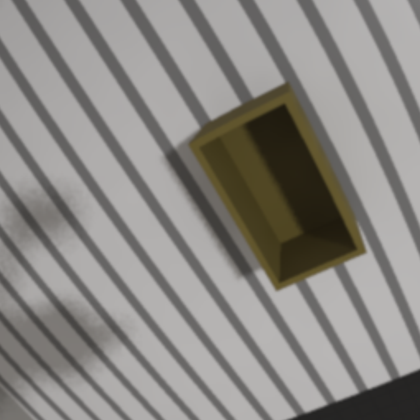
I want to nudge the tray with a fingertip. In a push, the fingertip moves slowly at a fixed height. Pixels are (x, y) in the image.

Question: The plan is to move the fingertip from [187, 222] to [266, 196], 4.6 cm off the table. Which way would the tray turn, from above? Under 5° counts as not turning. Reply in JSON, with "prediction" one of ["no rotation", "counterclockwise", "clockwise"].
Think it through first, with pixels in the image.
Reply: In the image, it goes mostly right.
The center of mass is at [282, 180]. Projected to the push's height, it's at [282, 193].
The push's line passes through the center of mass.
Pushing right, through the center of mass, slides it with almost no turn.
Answer: {"prediction": "no rotation"}
